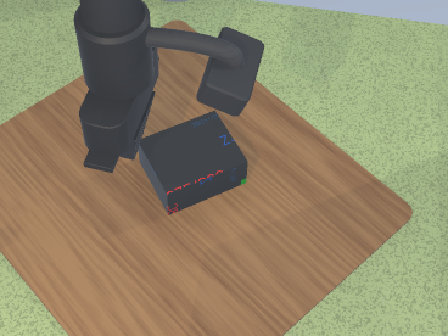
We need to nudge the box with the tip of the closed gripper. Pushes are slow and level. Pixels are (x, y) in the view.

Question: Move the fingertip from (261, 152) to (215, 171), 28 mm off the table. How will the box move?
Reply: It slides, and turns clockwise by about 25° (seen from above).
